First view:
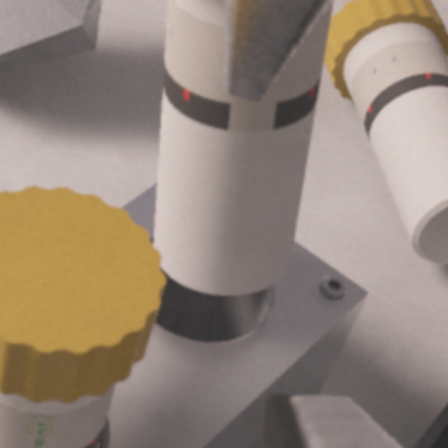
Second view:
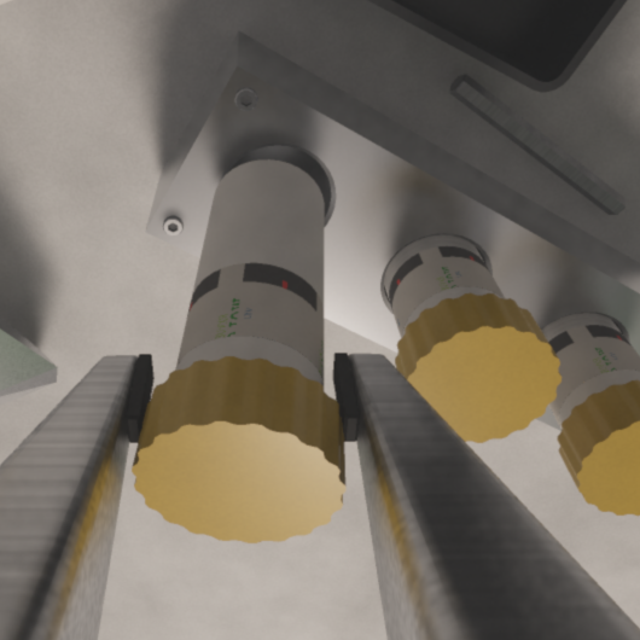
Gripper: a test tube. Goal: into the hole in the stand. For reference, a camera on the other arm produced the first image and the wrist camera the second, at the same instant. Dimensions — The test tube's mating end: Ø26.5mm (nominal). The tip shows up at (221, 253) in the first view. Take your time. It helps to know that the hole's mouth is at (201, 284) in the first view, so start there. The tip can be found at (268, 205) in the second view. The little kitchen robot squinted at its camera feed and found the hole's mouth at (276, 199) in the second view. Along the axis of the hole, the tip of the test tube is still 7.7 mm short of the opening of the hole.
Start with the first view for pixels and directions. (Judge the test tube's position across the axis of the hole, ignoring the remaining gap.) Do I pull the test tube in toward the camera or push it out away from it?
Pull it in toward the camera, 2.4 mm.

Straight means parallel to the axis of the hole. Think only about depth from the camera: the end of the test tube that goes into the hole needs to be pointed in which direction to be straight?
Away from the camera

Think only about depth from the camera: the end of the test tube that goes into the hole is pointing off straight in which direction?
Toward the camera
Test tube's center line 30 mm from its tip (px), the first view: (236, 125)
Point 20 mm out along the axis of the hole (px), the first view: (224, 214)
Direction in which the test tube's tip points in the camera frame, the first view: [0.02, 0.76, 0.65]
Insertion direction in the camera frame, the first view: [-0.11, 0.67, 0.73]
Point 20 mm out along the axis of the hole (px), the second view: (279, 237)
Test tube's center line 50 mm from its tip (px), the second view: (251, 361)
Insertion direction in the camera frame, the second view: [0.01, -0.52, 0.86]
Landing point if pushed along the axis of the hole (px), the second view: (267, 191)
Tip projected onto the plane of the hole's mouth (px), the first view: (213, 278)
